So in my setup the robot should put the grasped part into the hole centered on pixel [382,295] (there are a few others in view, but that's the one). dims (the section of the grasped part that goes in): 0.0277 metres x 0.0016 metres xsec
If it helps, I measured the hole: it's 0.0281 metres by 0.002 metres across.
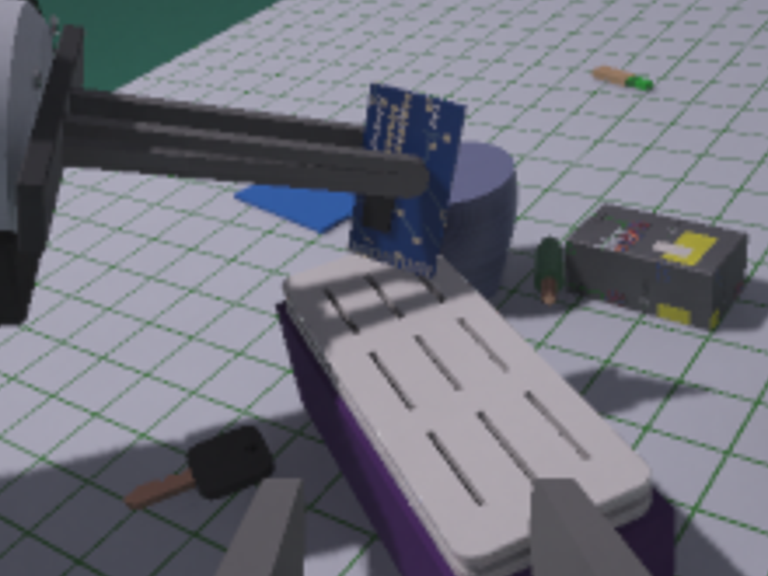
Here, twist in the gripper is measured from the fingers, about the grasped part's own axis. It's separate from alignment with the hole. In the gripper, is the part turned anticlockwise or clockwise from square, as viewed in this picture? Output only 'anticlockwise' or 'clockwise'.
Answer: clockwise

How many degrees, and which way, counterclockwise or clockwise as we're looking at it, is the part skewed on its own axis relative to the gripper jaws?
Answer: 33 degrees clockwise

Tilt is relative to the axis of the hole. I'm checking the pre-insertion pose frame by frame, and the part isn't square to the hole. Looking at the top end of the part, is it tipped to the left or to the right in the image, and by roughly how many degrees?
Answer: To the right, about 18°

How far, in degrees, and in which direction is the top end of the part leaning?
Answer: 18° to the right

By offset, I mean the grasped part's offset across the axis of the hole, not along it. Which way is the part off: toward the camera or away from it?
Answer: Away from the camera, 6.3 mm.

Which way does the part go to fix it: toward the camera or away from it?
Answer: Toward the camera, 6.3 mm.

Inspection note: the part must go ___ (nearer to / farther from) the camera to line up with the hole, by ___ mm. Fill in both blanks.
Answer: Nearer to, 6.3 mm

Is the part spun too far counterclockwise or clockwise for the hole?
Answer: Counterclockwise

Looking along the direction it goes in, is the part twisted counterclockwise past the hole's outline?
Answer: Yes.

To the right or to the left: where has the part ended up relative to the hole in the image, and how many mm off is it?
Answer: To the right, 3.8 mm

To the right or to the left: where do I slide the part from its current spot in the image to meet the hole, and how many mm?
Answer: To the left, 3.8 mm

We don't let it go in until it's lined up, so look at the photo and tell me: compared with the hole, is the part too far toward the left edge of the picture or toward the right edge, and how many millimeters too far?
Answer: Toward the right edge, 3.8 mm

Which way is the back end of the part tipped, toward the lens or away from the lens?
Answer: Away from the lens

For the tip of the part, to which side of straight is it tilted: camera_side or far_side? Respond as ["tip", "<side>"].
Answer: ["tip", "camera_side"]

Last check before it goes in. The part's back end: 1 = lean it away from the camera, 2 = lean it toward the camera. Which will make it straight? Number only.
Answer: 2
